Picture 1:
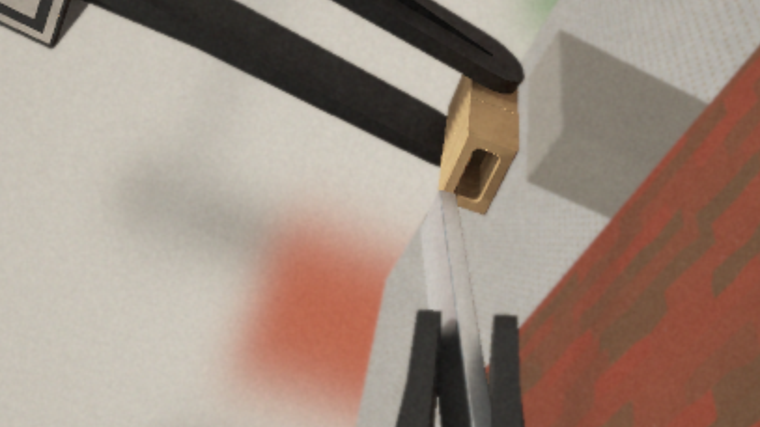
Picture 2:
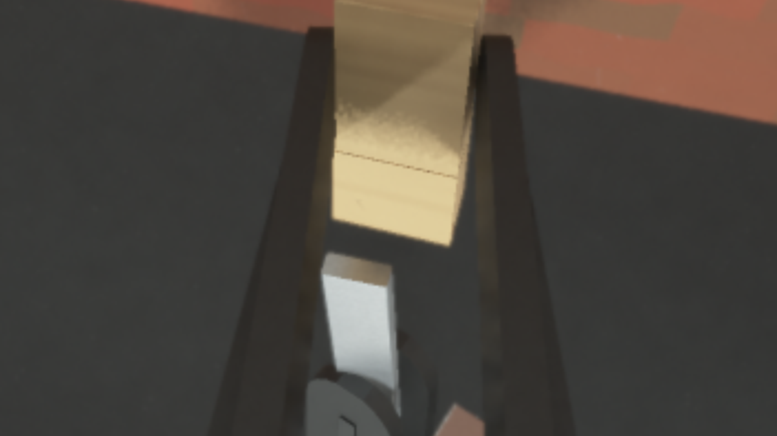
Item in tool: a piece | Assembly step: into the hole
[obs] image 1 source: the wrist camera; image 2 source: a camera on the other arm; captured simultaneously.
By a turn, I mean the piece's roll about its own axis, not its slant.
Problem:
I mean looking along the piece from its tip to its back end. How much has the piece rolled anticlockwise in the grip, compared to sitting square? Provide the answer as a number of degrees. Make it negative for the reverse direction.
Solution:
20
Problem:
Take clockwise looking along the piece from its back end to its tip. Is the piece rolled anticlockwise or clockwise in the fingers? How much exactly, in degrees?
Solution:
Clockwise, 20°
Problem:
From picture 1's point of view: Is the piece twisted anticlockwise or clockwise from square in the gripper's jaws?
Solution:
Clockwise
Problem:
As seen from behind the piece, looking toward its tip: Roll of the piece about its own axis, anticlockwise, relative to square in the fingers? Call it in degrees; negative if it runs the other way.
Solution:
-20
